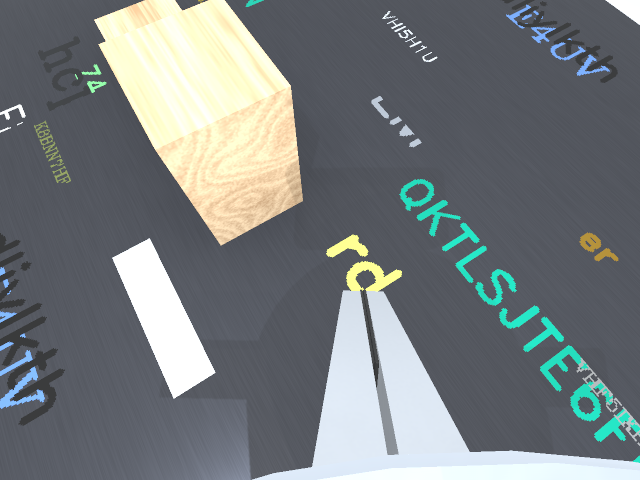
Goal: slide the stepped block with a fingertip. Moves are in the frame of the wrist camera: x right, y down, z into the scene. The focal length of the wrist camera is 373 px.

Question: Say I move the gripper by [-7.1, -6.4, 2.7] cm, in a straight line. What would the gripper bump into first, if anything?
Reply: The stepped block

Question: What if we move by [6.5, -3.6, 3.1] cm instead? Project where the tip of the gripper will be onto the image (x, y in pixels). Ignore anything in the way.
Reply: [533, 190]

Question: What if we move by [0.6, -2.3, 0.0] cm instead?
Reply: [385, 222]

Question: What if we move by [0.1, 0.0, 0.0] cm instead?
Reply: [366, 305]

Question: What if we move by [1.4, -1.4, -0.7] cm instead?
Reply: [418, 253]

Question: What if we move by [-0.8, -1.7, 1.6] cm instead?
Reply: [330, 243]
